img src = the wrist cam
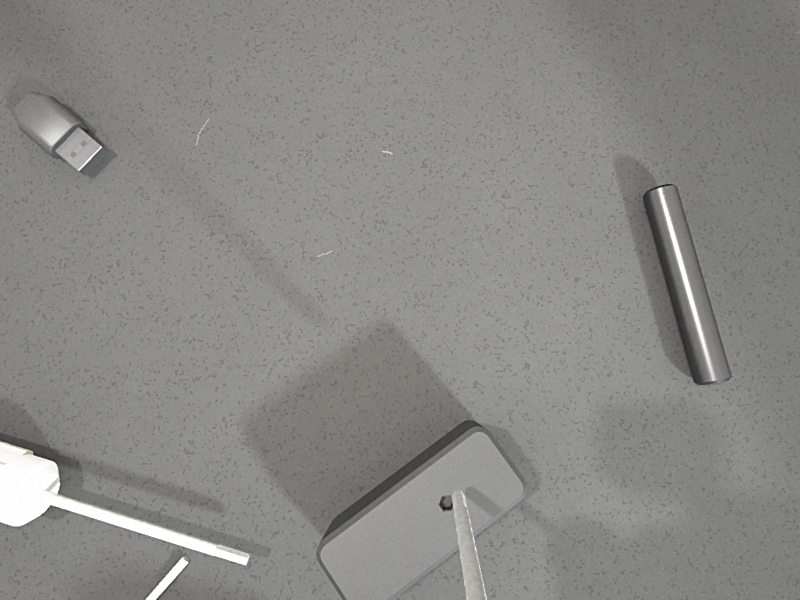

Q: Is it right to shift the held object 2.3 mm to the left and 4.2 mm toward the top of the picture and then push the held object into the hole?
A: Not yet. That move goes the wrong way. Swing the held object's tail end 9 degrees toward the top of the picture, pivoting on its tip. Twist it 3 degrees anticlockwise, as seen from its tail end. Shift the held object 2.3 mm to the left and 4.2 mm toward the bottom of the picture. Then slide it straight in.
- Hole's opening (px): [446, 503]
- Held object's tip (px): [458, 495]
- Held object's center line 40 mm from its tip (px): [473, 580]
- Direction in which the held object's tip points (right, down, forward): [0.03, -0.01, 1.00]
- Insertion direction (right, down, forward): [0.01, 0.16, 0.99]
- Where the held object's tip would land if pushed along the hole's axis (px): [454, 487]
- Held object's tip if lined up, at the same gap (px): [449, 513]
